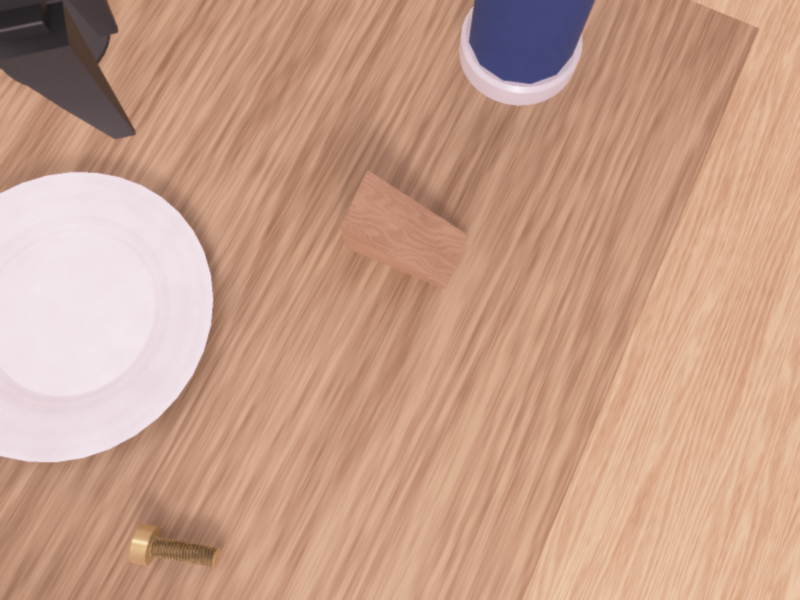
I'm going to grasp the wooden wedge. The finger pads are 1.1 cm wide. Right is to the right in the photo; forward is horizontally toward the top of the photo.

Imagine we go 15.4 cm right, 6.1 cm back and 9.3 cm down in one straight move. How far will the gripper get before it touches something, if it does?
All the way
